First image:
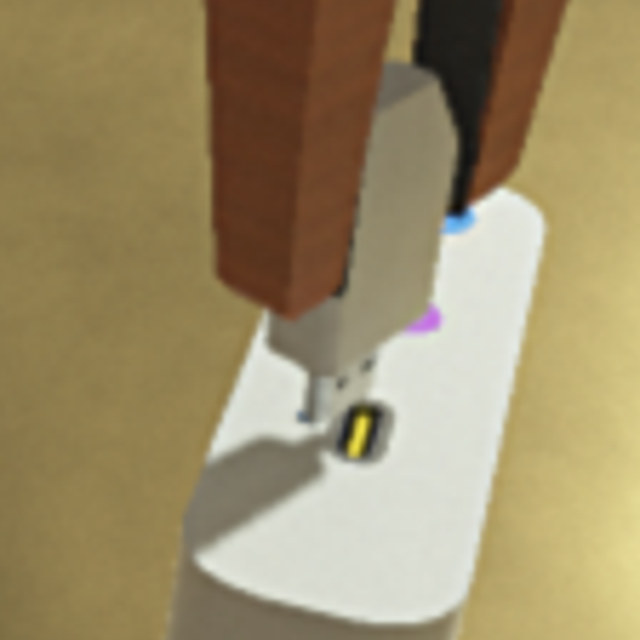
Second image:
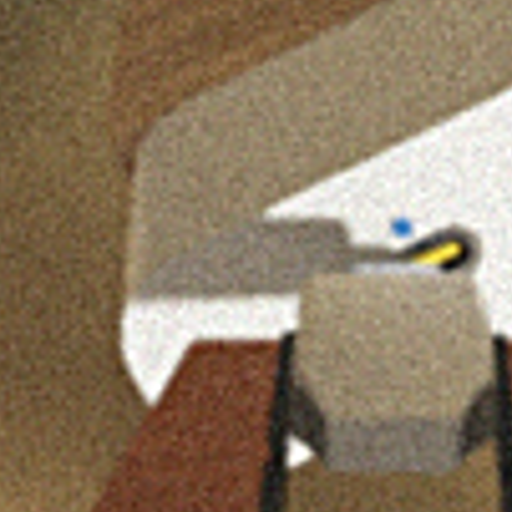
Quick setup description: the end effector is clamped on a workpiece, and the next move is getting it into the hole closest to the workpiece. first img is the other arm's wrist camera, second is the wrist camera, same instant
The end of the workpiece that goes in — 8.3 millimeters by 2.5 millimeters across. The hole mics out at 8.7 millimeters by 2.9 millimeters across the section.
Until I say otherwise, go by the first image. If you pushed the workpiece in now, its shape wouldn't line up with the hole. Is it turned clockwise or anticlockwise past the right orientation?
It's turned clockwise past it.
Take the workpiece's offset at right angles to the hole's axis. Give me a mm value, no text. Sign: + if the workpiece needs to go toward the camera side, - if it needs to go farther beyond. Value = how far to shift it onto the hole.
-2.2
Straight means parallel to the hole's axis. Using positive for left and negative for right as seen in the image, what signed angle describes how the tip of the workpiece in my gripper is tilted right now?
-2°
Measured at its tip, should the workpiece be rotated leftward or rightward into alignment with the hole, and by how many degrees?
Leftward, 2°
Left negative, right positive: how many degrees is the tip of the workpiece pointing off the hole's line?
2°
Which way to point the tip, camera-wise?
Toward the camera.
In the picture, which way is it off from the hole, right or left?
left
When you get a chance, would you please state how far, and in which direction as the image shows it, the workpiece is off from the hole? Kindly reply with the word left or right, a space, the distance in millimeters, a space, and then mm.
left 2.2 mm
